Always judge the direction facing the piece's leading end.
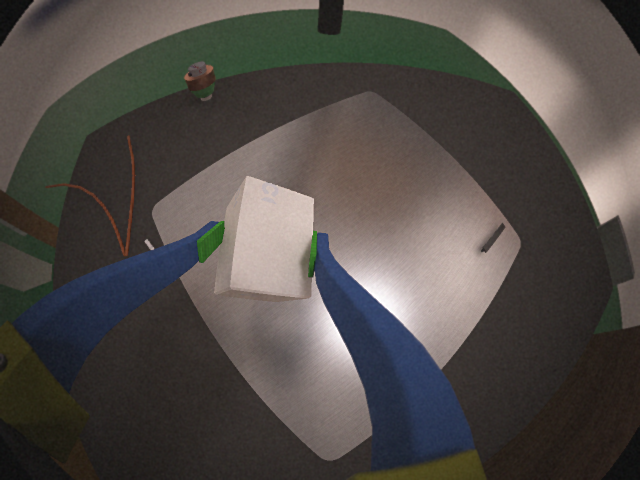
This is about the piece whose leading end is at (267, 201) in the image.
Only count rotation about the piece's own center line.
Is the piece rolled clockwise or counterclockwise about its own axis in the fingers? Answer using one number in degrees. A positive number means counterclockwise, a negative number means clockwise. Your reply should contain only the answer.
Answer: 31
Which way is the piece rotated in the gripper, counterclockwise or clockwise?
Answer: counterclockwise
